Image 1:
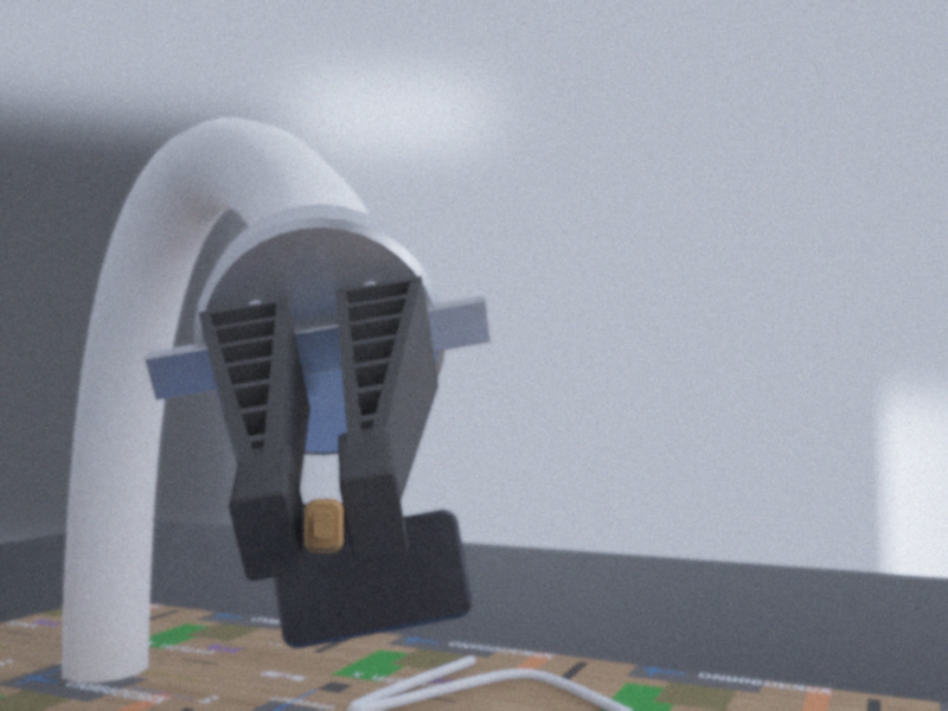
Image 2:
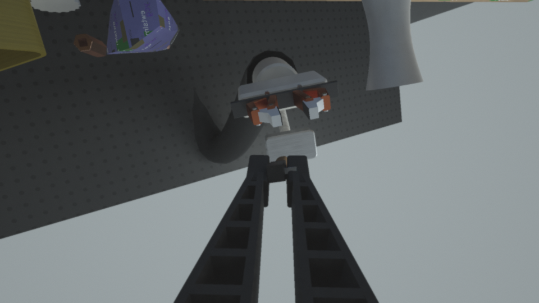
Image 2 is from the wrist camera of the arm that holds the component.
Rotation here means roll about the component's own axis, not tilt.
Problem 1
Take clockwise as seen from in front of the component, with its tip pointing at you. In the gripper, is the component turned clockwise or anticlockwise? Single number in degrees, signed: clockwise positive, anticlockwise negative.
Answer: 9
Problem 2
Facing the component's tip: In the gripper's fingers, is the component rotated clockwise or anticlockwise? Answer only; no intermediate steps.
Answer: Clockwise
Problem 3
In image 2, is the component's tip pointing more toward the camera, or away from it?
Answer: Away
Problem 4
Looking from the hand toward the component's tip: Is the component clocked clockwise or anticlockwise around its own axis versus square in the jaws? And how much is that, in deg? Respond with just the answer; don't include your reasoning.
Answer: 9 degrees anticlockwise
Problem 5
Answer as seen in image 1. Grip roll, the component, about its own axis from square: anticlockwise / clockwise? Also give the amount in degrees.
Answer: 9 degrees clockwise
